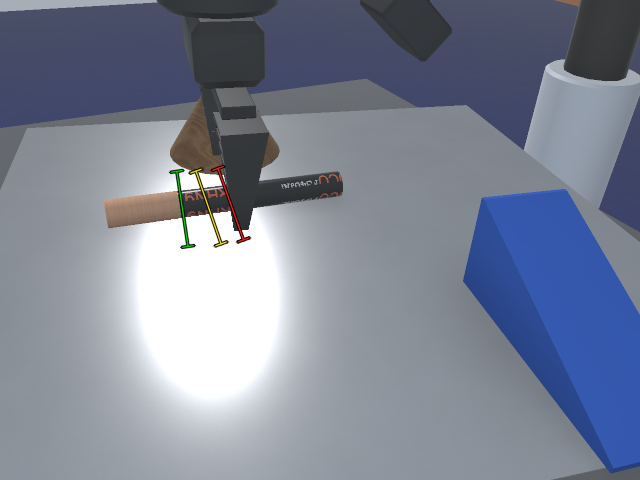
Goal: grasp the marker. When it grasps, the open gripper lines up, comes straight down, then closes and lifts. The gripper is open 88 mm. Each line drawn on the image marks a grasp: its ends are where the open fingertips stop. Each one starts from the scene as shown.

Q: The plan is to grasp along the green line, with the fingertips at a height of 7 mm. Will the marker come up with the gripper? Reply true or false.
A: true

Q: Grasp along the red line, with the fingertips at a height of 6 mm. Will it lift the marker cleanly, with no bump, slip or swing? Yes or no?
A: Yes
